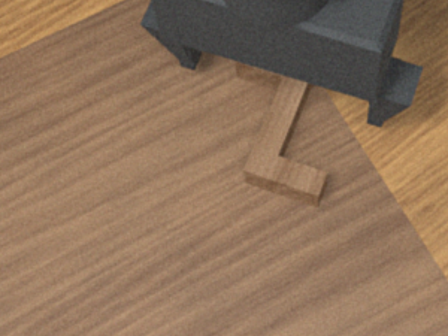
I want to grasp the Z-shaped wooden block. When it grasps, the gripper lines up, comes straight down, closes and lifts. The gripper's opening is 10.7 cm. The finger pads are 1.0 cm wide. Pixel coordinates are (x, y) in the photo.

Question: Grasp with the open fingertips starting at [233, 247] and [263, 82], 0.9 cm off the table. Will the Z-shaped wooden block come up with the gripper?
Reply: No.
